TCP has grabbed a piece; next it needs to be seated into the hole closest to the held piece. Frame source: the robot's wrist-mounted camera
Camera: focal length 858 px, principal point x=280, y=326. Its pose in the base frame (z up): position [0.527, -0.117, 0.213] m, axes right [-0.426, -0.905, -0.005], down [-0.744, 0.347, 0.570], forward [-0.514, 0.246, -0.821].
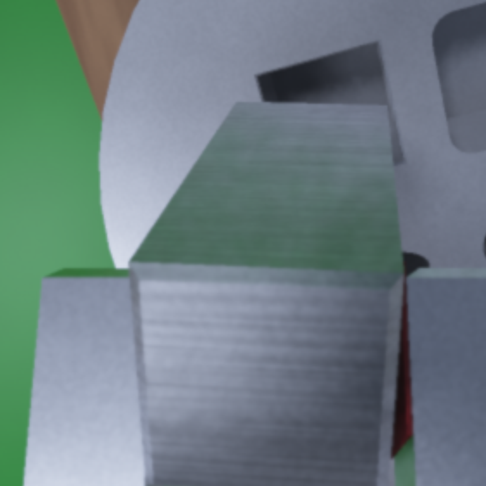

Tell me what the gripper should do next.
Tilt the piece's rear end 3.2 deg to the right and 3.4 deg further from the camera, pivoting on its tip. Turn it 15.6 deg anticlockwise, as seen from its rear end. Move the piece 4.5 mm to the right and 1.0 mm further from the camera. Then push it straight in.
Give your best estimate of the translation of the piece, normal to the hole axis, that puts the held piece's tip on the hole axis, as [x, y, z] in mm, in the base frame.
[-2.6, -3.8, 0.2]
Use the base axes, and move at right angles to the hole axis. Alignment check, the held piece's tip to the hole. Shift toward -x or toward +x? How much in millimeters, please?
-x, 2.6 mm
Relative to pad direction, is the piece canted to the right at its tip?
Yes
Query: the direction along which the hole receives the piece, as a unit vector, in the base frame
[-0.10, 0.02, -0.99]
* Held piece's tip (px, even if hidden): x=310, y=175
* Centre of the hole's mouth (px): x=332, y=119
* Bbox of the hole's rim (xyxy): [256, 42, 404, 190]
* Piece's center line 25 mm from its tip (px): x=300, y=222
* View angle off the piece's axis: 16.3 deg
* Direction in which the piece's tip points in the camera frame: [0.09, -0.44, 0.89]
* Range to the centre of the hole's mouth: 18.6 cm
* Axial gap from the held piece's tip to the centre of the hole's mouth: 37.1 mm
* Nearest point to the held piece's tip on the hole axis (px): x=336, y=179
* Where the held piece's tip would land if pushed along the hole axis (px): x=310, y=116
